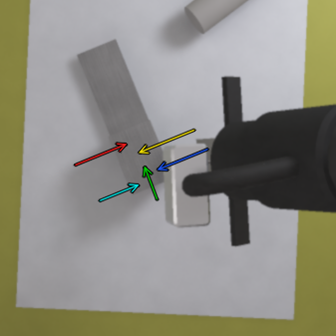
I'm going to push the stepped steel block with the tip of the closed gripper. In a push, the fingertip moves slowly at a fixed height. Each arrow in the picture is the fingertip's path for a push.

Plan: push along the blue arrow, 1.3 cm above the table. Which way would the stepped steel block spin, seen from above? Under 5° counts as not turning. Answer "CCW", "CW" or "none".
CW
